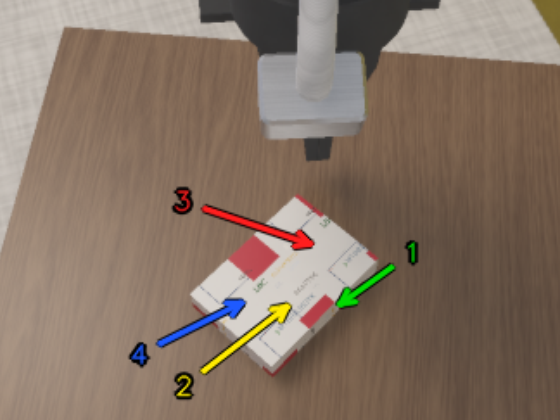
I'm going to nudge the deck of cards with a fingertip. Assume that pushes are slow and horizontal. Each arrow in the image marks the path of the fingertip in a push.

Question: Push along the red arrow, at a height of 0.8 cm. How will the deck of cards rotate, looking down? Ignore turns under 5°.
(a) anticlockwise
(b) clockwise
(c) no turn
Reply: b

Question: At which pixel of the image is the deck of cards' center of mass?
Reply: (285, 282)

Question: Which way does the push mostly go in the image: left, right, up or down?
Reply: right
